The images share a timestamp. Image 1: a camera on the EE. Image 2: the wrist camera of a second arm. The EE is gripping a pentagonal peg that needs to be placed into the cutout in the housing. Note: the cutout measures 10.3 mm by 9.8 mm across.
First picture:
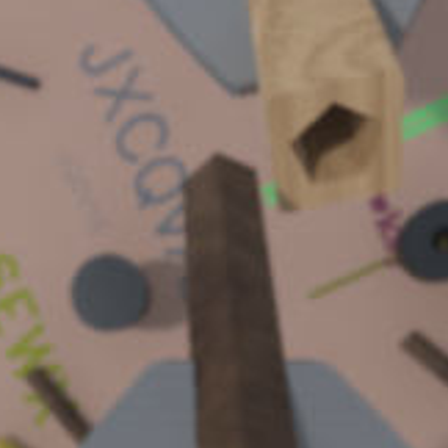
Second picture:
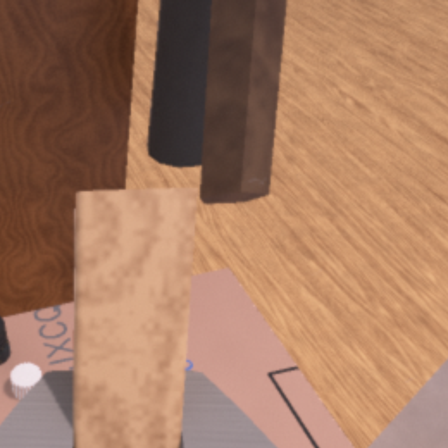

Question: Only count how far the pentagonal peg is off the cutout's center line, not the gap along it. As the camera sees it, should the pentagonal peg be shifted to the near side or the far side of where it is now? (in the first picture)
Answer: the near side
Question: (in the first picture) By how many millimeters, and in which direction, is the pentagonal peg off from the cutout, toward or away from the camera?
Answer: 1 mm away from the camera
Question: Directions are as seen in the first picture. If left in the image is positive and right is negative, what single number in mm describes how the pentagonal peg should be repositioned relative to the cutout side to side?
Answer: -14 mm
